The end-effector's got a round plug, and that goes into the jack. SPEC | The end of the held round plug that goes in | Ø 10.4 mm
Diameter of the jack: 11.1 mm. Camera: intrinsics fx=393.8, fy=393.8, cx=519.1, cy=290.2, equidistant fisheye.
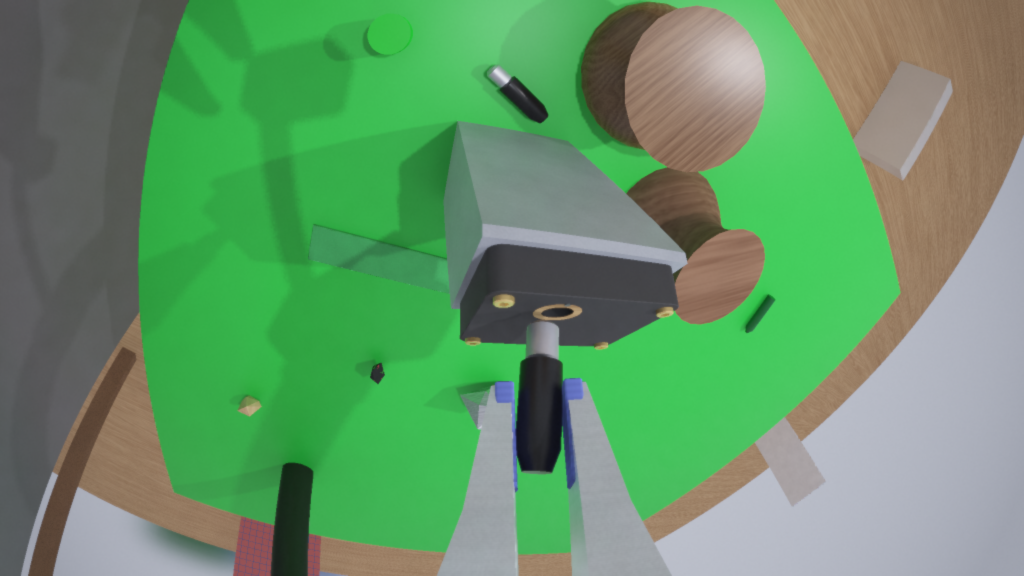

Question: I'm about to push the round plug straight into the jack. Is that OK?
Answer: No. Swing the round plug's tail end 4 degrees right and 11 degrees away from the camera, pivoting on its leading end. Shift the round plug 0.0051 m right and 0.0030 m away from the camera. Then push it straight in.
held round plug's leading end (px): [542, 324]
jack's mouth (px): [557, 312]
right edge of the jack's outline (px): [573, 311]
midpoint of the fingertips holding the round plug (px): [537, 389]
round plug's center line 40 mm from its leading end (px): [537, 447]
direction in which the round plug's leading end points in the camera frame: [0.06, -0.84, 0.53]
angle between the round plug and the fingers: 8 degrees
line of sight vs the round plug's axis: 62 degrees
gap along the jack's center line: 0.0049 m
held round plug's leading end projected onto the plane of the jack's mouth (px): [542, 310]
